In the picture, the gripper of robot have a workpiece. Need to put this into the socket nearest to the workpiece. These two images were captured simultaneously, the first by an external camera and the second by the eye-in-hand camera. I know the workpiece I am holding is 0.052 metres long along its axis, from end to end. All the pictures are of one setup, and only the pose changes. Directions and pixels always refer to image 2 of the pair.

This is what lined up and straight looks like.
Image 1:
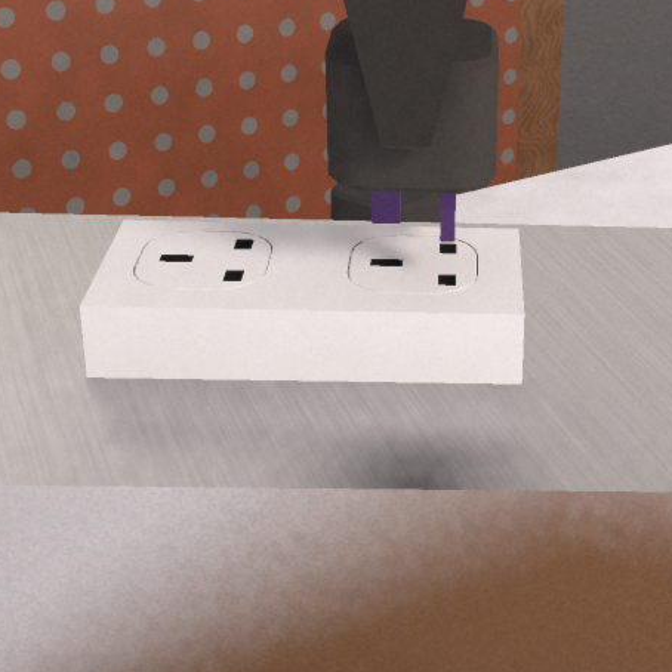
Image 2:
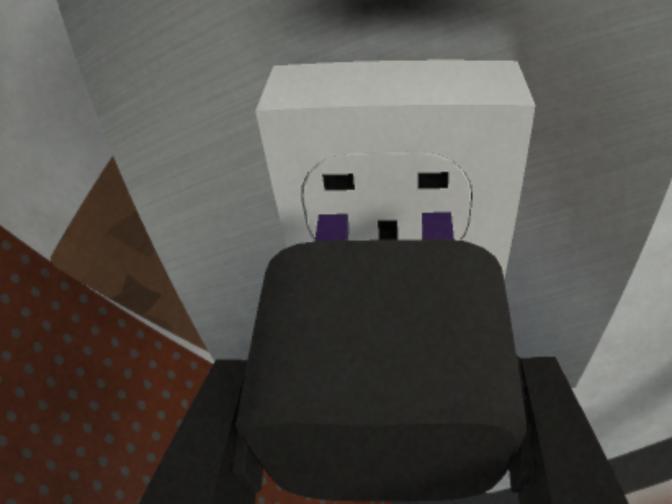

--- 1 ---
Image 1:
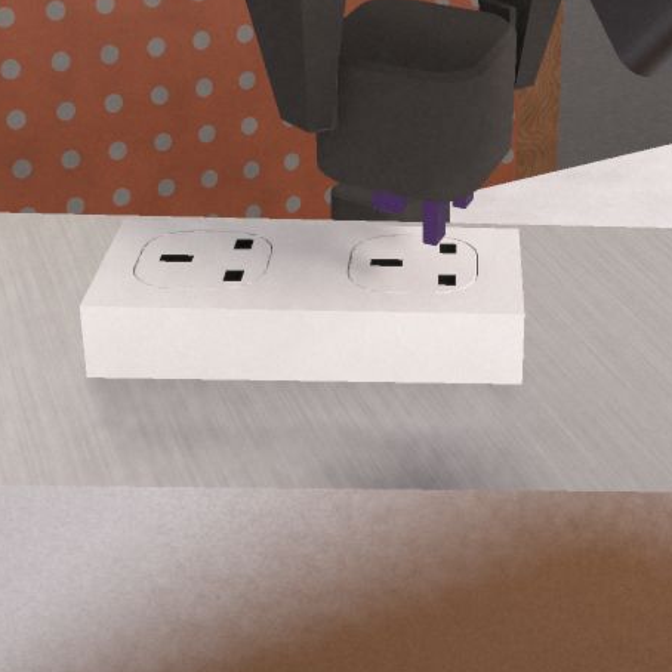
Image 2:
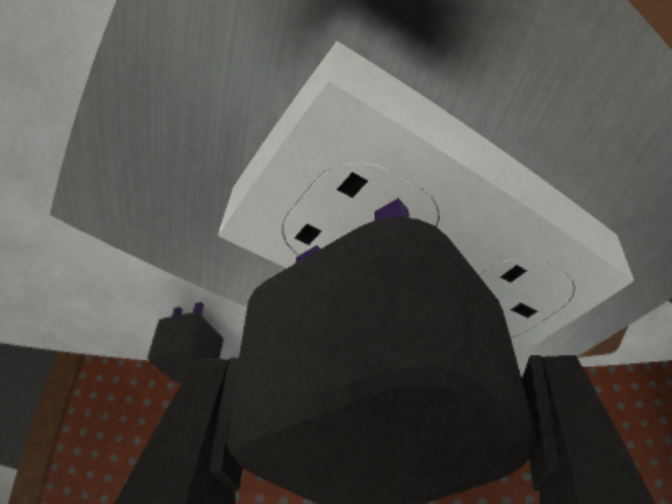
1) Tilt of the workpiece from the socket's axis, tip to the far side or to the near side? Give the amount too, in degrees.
far side, 6°
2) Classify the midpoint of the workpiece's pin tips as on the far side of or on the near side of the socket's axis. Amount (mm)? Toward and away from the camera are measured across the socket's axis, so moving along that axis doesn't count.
near side, 8.1 mm
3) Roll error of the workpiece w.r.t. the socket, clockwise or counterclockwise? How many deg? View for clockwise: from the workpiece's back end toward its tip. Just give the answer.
clockwise, 20°
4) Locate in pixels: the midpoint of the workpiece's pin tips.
[374, 257]
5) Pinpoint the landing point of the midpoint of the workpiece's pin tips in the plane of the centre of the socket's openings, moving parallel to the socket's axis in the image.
[376, 205]
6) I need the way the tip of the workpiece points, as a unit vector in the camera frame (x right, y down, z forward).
[-0.07, -0.63, 0.77]
